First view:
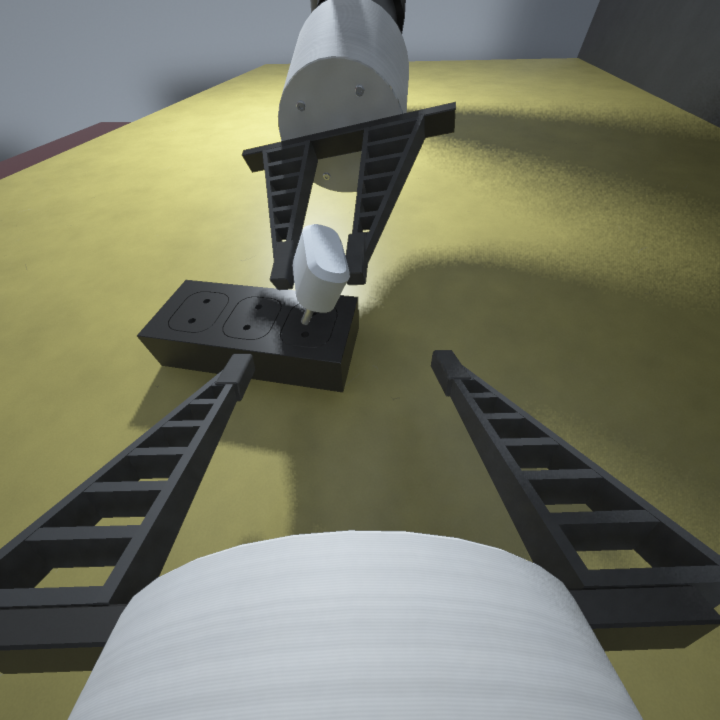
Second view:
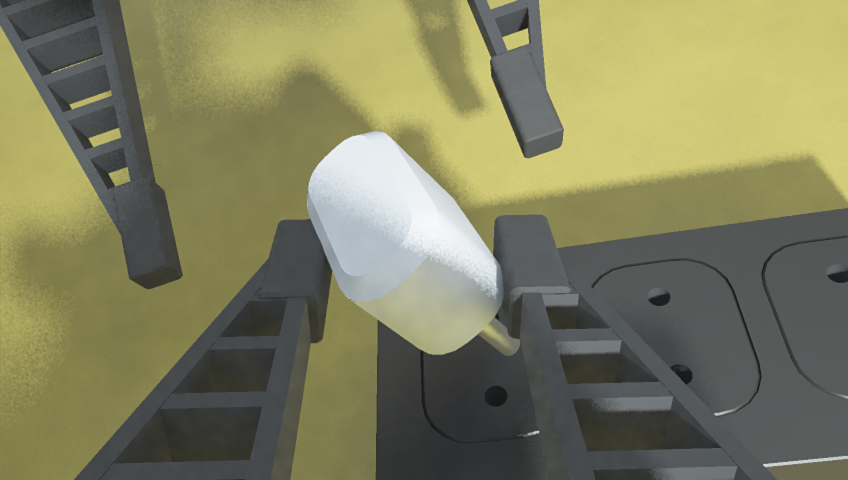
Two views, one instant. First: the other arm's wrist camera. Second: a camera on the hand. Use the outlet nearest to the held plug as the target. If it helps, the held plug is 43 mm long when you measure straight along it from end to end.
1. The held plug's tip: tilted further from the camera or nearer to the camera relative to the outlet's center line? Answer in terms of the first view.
Further

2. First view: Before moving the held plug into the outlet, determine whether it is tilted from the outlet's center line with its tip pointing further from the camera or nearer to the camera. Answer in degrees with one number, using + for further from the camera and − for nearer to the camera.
9

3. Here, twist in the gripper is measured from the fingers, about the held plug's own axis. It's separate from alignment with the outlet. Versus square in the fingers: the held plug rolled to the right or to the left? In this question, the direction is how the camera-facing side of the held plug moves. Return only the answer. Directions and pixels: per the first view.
Right

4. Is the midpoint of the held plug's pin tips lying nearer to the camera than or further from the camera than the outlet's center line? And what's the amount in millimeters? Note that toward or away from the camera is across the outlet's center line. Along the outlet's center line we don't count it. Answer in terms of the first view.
Nearer, 1.1 mm

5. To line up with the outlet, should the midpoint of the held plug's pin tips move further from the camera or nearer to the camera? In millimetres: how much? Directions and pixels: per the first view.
Further, 1.1 mm

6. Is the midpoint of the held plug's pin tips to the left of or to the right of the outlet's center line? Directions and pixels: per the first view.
Left

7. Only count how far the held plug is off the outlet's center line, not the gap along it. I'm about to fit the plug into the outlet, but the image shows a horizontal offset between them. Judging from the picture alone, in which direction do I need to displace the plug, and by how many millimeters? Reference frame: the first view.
Right, 2.2 mm.

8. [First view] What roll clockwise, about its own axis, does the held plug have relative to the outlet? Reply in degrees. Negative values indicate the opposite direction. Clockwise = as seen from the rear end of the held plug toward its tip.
-22

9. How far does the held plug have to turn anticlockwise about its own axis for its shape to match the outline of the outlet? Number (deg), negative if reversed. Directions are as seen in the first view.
-22

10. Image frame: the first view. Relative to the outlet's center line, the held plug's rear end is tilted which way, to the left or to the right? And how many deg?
Right, 23°

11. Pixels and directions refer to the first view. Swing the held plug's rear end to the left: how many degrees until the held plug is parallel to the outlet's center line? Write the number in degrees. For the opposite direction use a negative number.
23

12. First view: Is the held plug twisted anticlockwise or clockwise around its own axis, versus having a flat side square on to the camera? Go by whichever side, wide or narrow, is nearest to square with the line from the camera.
Anticlockwise
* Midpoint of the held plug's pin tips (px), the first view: (303, 309)
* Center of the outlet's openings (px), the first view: (309, 323)
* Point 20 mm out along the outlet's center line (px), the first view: (304, 297)
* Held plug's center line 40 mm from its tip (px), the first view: (325, 252)
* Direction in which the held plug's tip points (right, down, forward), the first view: [-0.38, 0.53, 0.76]
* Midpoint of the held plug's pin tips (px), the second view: (491, 314)
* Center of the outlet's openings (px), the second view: (492, 356)
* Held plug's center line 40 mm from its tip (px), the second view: (367, 210)
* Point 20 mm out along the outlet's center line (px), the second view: (479, 302)
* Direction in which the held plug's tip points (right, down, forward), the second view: [0.58, 0.50, 0.65]
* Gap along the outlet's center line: 12.6 mm
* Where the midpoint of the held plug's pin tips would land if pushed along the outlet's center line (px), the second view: (498, 347)
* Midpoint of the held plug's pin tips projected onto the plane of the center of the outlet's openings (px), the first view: (306, 325)
